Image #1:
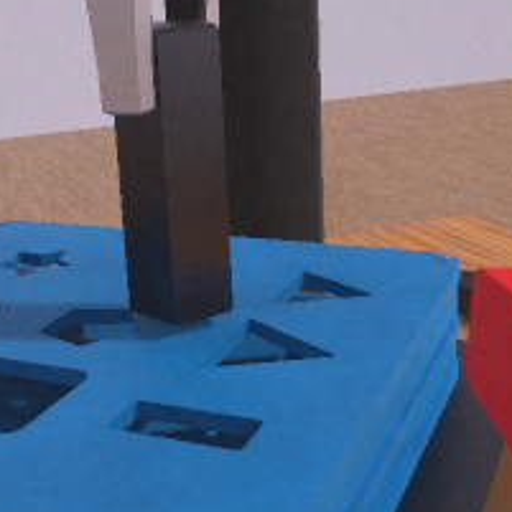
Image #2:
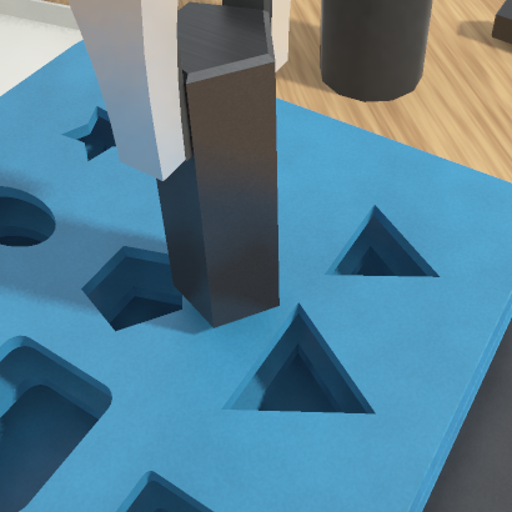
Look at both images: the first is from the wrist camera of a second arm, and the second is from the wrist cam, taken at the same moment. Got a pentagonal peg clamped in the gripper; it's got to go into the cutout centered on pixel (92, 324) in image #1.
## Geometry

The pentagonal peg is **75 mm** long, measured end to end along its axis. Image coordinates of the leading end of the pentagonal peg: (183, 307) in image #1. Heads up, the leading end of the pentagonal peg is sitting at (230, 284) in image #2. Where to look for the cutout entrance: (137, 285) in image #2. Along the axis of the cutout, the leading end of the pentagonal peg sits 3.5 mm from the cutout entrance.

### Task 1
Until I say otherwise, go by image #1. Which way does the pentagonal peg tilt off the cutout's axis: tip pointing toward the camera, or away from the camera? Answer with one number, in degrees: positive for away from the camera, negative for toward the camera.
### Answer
0.0
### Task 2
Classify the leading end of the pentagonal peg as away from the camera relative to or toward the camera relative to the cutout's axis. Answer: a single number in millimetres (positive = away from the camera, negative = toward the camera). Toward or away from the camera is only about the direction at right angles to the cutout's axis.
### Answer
-2
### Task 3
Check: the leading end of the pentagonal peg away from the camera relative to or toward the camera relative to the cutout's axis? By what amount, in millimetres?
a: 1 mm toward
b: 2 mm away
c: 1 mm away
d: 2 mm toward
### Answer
d
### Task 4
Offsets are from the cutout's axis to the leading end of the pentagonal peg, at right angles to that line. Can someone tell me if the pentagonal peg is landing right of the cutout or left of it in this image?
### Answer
It's landing right of it.
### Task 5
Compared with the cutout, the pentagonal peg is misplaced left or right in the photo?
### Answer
Right
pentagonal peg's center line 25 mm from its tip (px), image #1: (177, 218)
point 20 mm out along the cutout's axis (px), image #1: (85, 254)
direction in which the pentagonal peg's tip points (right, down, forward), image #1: [0.06, 0.96, 0.26]
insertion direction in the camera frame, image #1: [0.06, 0.96, 0.26]
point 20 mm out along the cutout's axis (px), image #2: (126, 233)
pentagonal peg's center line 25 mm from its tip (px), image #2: (225, 216)
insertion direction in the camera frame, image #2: [0.04, 0.76, 0.65]
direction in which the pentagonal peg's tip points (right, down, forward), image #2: [0.04, 0.76, 0.65]
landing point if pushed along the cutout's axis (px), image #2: (231, 292)
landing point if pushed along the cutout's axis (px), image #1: (184, 319)
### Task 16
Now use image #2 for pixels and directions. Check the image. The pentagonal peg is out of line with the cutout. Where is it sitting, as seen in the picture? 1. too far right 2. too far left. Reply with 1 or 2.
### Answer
1
